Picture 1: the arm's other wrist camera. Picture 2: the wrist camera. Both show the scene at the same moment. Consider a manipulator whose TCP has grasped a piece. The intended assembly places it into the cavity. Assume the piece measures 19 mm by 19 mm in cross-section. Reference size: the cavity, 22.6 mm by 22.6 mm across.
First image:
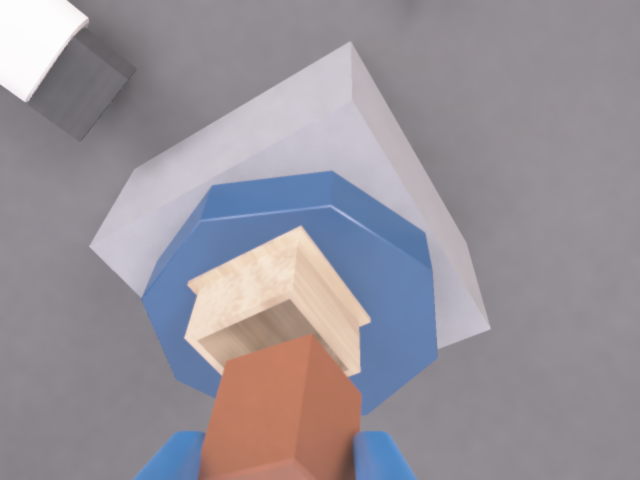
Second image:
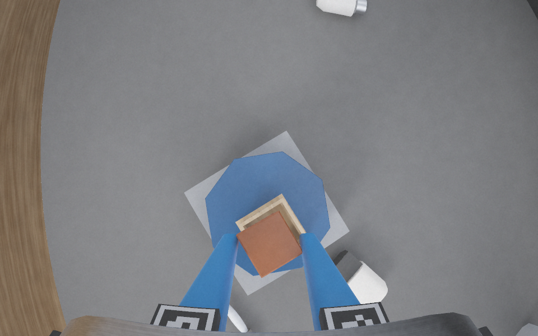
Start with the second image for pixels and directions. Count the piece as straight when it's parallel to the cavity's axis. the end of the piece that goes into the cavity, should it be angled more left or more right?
right

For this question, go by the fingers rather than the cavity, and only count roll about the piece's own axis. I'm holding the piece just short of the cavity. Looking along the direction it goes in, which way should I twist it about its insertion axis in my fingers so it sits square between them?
Clockwise

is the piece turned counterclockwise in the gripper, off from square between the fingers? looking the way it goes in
yes

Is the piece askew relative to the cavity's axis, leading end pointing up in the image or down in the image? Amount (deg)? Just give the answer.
3.9 degrees down

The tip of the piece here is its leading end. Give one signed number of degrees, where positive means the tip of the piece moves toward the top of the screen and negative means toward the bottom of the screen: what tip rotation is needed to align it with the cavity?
3.9

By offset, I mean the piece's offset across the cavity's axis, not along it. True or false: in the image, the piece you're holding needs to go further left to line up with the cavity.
False

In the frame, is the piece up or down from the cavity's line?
It's down from the line in the frame.

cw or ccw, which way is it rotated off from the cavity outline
cw

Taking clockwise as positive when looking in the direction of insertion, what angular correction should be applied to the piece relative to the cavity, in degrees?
-1.6°
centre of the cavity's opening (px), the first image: (273, 355)
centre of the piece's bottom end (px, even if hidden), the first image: (295, 375)
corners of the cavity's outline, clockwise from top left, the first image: (196, 340), (289, 298), (348, 369), (260, 404)
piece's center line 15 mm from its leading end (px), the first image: (283, 445)
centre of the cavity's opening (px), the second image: (274, 233)
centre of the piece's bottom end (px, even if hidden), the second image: (264, 241)
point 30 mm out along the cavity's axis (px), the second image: (278, 240)
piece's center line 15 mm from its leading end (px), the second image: (267, 243)
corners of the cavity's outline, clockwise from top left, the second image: (242, 226), (281, 202), (305, 240), (267, 264)
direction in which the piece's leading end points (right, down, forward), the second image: [-0.10, 0.21, 0.97]
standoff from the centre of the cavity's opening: 7.7 mm
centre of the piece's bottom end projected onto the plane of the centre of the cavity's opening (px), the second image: (264, 239)
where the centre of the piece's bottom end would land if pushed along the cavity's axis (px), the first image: (297, 346)

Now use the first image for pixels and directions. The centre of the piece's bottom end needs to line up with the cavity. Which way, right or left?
left

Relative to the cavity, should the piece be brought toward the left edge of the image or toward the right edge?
It should be brought toward the left edge.

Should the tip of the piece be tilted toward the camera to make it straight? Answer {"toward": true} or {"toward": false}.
{"toward": false}
